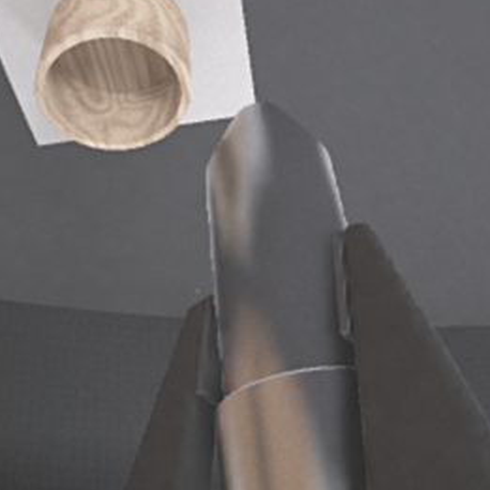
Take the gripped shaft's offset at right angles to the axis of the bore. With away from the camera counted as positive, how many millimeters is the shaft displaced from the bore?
1.8 mm

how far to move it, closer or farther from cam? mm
closer, 1.8 mm

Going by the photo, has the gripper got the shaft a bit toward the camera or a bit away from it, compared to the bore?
A bit away from the camera, 1.8 mm.

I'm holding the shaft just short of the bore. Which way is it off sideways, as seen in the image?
Right.

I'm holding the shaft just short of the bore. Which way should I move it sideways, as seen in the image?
Left.

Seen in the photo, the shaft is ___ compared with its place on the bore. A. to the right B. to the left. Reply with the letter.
A
